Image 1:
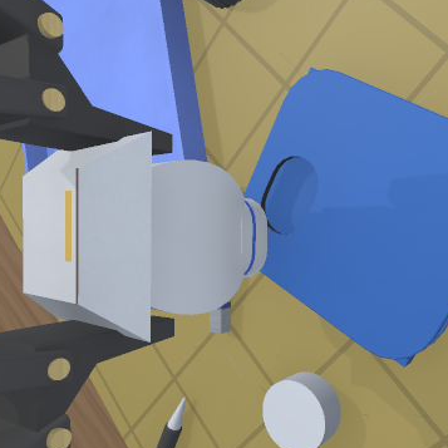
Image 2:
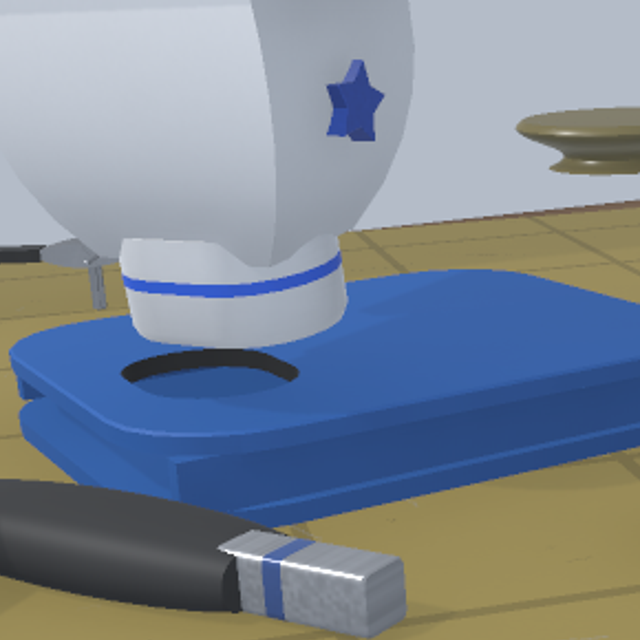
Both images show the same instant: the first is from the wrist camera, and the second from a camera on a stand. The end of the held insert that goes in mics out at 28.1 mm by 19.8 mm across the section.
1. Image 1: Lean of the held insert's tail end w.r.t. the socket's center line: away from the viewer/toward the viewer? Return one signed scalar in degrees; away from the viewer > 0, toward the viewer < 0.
6.3

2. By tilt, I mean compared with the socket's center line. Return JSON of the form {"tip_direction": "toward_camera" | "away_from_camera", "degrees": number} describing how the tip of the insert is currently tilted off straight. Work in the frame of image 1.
{"tip_direction": "toward_camera", "degrees": 6.3}

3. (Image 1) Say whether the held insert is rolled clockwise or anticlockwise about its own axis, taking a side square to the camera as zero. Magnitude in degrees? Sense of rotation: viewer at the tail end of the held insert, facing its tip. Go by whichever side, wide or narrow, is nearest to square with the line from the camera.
clockwise, 0.5°

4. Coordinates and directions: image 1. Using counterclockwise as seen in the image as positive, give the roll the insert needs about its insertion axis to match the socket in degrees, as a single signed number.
-28.3

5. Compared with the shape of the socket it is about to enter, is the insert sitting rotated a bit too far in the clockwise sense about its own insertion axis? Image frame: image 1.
No

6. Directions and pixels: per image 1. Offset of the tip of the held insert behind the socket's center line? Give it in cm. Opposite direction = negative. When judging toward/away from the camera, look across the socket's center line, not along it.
0.95
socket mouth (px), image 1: (288, 195)
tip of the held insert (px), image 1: (247, 238)
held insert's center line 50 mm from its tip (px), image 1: (116, 236)
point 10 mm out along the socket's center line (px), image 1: (272, 193)
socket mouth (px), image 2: (209, 372)
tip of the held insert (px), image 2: (241, 320)
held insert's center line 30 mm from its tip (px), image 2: (194, 71)
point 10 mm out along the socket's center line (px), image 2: (201, 298)
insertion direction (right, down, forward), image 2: [0.04, 0.94, 0.34]
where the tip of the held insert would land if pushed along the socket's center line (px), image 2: (249, 402)
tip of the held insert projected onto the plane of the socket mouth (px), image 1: (265, 238)
